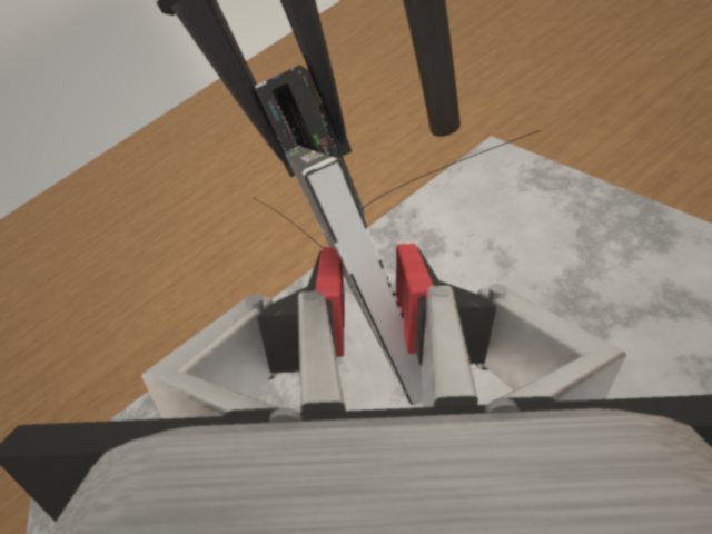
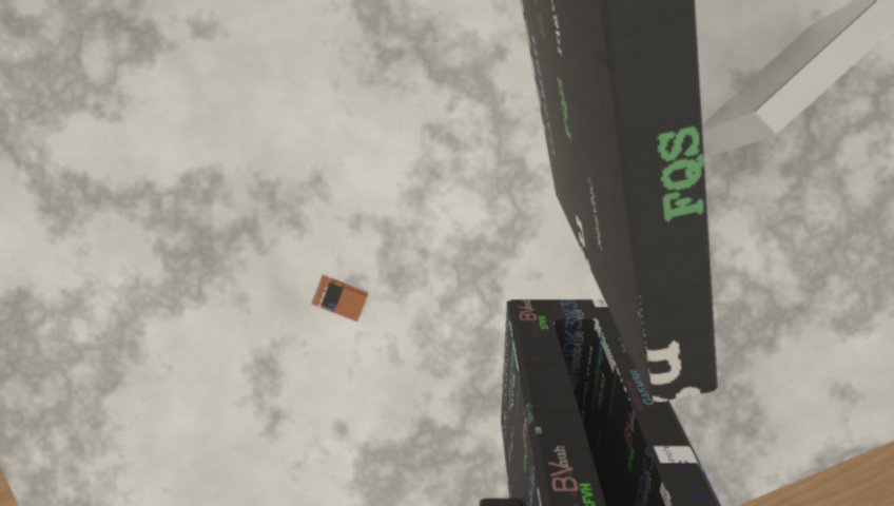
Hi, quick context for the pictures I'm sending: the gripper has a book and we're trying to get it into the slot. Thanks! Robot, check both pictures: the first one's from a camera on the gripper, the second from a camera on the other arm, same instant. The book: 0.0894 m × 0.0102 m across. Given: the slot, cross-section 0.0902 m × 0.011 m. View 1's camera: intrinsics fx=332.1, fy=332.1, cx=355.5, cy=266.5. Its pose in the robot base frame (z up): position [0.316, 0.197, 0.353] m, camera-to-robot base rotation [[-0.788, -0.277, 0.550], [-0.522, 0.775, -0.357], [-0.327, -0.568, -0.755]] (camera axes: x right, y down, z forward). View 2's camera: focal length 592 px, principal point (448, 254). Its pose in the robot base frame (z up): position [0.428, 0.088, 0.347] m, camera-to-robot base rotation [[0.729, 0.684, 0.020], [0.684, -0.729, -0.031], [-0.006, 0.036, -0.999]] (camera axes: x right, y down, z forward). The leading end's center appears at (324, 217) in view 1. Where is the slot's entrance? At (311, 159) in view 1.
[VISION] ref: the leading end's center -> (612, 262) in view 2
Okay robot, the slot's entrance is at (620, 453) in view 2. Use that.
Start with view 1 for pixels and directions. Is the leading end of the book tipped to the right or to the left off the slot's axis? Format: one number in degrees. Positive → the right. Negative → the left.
-13
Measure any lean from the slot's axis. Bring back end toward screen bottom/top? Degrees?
Toward screen bottom, 5°
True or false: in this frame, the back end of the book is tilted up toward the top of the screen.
True
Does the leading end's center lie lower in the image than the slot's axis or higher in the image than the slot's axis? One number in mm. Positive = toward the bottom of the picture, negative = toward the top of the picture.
32
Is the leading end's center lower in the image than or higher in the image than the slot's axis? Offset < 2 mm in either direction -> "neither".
lower
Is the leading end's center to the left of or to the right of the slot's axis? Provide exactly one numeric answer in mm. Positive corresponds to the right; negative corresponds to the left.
9
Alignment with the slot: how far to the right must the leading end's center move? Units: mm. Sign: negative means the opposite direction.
-9
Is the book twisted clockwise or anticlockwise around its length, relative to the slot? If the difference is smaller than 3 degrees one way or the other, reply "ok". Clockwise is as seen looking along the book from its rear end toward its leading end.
ok
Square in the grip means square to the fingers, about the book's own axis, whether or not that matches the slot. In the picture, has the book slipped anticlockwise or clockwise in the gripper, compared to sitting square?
anticlockwise
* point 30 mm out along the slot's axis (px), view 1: (305, 167)
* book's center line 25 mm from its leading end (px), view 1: (330, 227)
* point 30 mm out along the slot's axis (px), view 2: (644, 315)
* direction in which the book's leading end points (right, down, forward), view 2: [0.24, 0.87, 0.44]
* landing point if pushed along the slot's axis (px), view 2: (600, 347)
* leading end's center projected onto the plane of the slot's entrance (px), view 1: (326, 207)
